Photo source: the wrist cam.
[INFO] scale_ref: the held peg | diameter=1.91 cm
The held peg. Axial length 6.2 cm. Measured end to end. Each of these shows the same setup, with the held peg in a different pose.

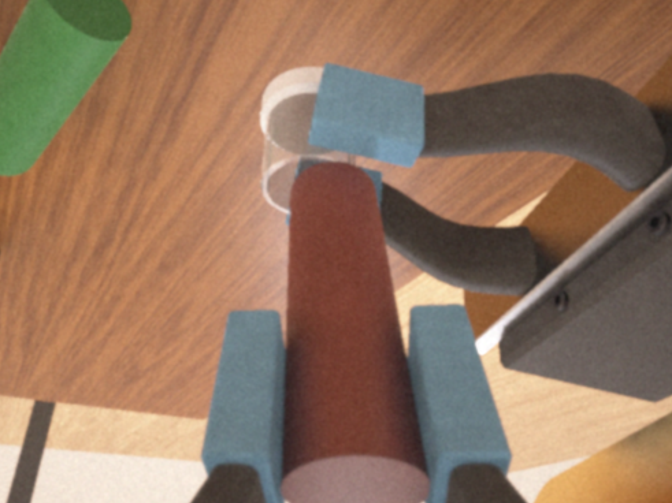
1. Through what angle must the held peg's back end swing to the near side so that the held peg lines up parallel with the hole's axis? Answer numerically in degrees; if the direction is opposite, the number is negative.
-14

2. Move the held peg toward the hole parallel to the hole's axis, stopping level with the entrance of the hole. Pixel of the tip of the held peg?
(332, 188)

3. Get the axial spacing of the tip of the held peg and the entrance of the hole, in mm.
2.4

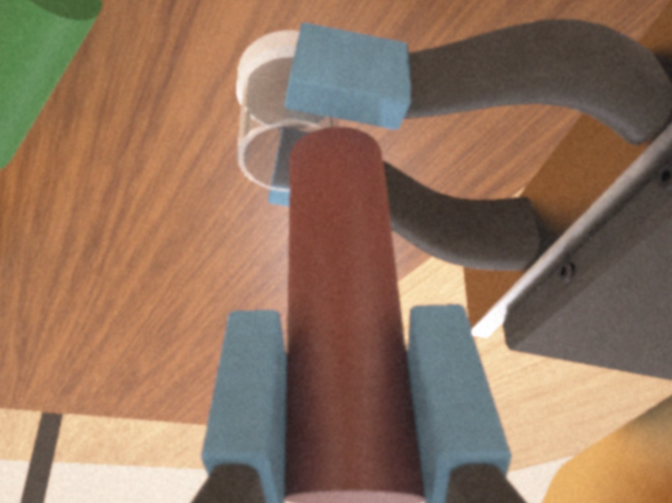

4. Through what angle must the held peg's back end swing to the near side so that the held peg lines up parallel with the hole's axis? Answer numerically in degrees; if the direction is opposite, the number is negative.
2

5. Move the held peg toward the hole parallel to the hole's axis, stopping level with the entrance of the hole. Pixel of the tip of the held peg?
(335, 157)

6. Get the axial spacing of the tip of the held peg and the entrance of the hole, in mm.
0.5

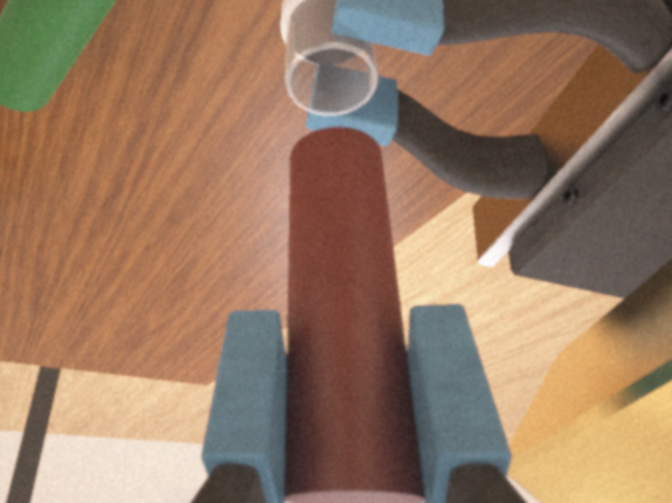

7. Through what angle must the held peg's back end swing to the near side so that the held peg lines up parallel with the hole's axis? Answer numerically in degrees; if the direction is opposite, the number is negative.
0

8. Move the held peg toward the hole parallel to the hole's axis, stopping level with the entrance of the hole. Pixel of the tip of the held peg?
(331, 82)

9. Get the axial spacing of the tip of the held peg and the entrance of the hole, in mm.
23.8

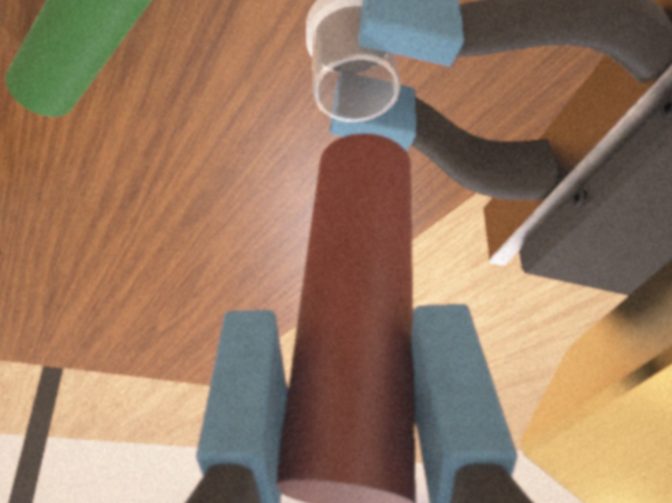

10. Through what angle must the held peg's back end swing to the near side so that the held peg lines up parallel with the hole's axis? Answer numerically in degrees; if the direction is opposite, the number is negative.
-4

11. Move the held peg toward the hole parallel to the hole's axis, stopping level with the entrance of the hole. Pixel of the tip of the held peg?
(355, 76)

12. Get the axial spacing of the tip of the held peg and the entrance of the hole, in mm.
29.0

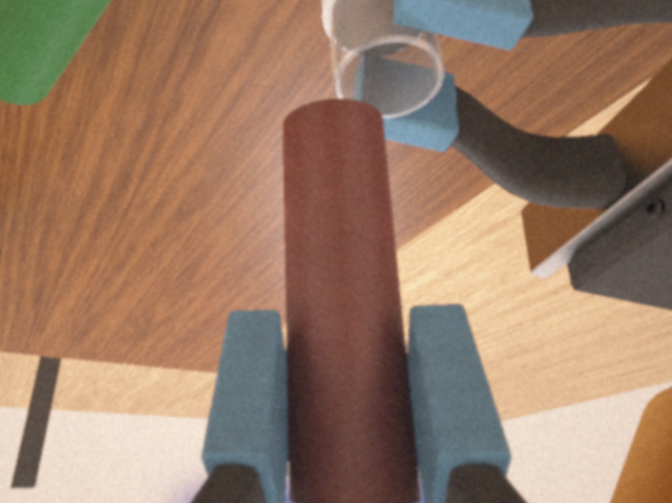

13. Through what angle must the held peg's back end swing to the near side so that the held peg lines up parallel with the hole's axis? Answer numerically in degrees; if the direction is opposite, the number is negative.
13

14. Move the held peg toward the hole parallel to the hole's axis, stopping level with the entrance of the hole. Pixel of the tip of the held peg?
(330, 85)

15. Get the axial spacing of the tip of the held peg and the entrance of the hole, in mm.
10.8
